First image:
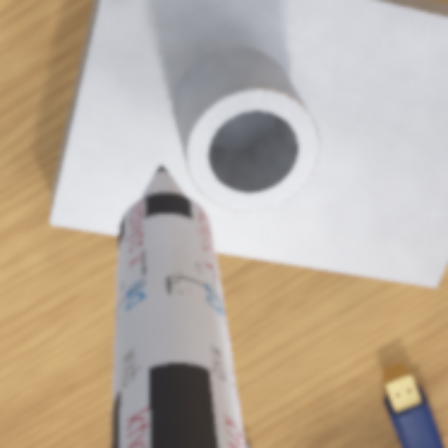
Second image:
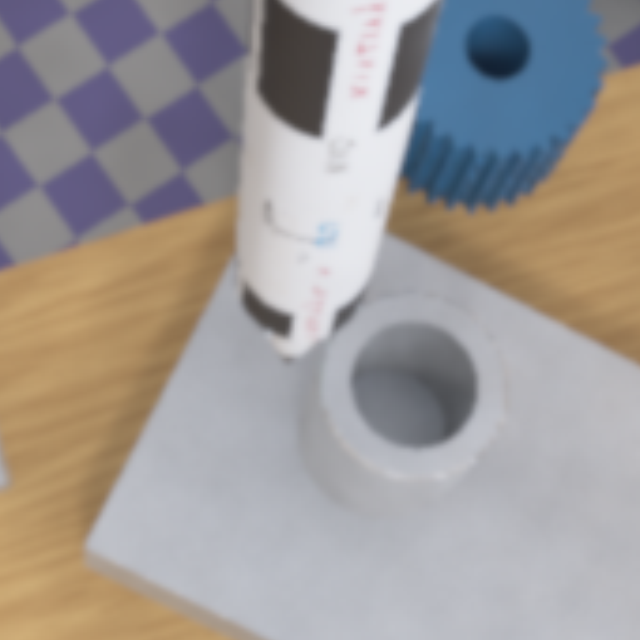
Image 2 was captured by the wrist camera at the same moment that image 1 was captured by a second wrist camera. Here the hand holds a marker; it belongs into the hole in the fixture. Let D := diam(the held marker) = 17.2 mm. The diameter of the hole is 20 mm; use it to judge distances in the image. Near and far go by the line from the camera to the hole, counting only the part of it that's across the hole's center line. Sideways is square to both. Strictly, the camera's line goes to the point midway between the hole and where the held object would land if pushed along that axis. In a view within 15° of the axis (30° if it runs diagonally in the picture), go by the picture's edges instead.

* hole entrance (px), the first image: [253, 152]
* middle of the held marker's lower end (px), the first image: [161, 168]
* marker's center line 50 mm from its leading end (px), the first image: [169, 297]
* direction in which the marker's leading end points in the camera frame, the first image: [-0.08, -0.45, 0.89]
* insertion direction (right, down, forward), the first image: [-0.15, -0.46, 0.87]
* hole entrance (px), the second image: [415, 384]
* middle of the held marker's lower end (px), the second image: [287, 357]
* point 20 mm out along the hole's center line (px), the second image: [444, 339]
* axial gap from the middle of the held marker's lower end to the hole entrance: 0.0027 m
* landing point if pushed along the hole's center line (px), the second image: [285, 363]
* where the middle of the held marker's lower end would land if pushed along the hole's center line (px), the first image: [160, 162]
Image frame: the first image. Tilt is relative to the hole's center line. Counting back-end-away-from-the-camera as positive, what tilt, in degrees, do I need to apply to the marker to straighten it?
2 degrees
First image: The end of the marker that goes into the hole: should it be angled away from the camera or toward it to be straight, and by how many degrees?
Toward the camera, 2°
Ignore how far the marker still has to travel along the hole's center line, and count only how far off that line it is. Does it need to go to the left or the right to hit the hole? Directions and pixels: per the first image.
right
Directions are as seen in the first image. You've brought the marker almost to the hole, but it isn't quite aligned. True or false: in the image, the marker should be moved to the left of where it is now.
False
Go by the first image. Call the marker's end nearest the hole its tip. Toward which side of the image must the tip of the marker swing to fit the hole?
Left
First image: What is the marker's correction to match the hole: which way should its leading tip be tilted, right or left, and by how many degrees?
Left, 3 degrees
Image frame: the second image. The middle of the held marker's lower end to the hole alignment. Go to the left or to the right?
right
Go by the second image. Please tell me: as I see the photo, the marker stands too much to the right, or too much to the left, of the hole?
Too much to the left
